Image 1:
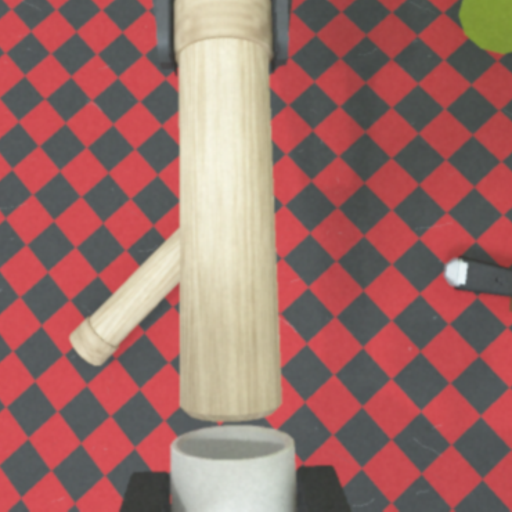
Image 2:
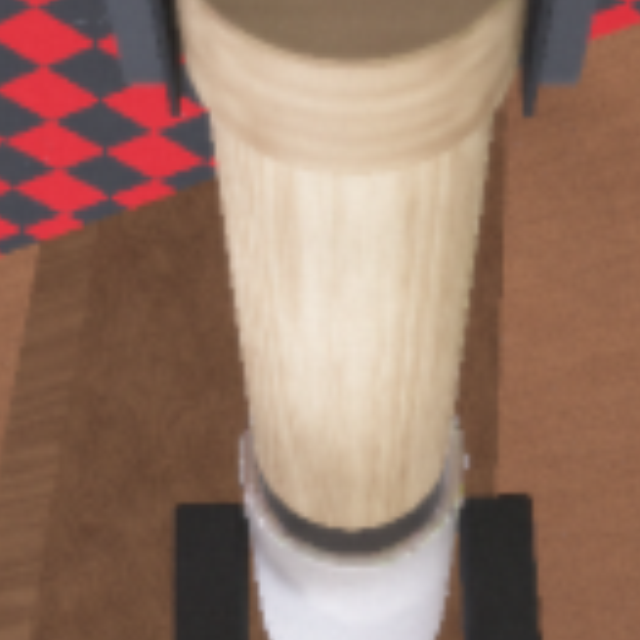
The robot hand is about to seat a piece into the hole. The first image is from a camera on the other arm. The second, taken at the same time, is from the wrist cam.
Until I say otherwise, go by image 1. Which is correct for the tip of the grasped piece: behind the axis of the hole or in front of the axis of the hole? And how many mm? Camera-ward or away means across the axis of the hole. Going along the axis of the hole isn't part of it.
0 mm
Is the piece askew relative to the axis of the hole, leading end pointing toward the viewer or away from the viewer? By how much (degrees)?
0°
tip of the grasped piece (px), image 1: x=231, y=410
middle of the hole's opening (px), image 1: x=232, y=441
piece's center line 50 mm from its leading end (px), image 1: x=227, y=231
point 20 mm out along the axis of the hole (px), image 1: x=231, y=365
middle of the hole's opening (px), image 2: x=353, y=457
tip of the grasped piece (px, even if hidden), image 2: x=351, y=438
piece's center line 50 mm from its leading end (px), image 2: x=351, y=289
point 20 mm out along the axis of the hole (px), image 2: x=353, y=407
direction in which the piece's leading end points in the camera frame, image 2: [0.00, 0.54, 0.84]
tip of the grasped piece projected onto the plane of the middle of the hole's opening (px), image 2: x=351, y=457
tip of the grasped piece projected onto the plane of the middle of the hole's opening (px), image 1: x=231, y=441
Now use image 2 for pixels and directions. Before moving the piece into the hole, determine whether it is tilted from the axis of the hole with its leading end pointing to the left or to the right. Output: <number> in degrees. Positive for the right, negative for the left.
0
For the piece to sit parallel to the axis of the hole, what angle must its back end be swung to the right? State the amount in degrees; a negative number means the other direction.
0
